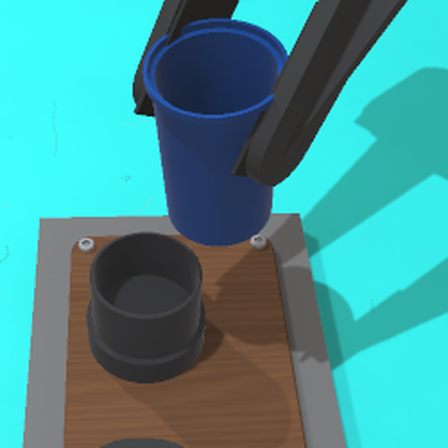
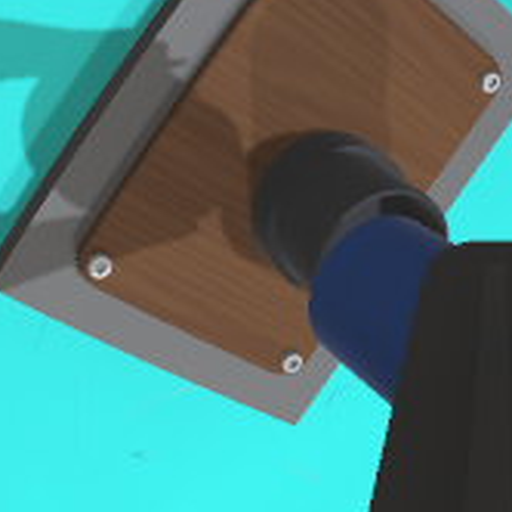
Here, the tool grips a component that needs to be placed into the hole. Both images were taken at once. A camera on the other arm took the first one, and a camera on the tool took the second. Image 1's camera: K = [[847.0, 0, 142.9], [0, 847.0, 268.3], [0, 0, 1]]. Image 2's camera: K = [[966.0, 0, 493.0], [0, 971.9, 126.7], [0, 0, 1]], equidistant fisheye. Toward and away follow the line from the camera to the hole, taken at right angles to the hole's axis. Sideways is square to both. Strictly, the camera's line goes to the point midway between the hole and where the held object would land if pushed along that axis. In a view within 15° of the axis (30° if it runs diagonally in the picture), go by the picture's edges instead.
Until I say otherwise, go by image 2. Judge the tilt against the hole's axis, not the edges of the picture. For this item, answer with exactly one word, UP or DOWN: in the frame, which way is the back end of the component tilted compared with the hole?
UP
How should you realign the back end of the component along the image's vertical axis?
Tilt it down
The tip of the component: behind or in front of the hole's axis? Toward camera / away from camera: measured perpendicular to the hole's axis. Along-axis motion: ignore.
in front
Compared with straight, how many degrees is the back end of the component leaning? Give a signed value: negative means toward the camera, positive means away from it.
+4°
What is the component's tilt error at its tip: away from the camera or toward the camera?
The tip is off by 4° toward the camera.
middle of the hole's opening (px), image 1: [145, 272]
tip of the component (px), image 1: [219, 204]
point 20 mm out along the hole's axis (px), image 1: [145, 227]
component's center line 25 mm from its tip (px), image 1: [217, 142]
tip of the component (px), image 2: [374, 287]
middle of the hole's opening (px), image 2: [385, 260]
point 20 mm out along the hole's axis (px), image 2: [433, 302]
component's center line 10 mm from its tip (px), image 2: [407, 311]
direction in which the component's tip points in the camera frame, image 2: [-0.67, -0.31, 0.68]
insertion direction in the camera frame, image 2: [-0.58, -0.33, 0.75]
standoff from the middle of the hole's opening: 25.8 mm
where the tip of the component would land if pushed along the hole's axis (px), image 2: [313, 230]
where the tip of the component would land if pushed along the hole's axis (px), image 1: [213, 264]
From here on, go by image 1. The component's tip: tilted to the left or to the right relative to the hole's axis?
right
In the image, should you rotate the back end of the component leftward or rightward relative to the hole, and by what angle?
Rightward, 5°
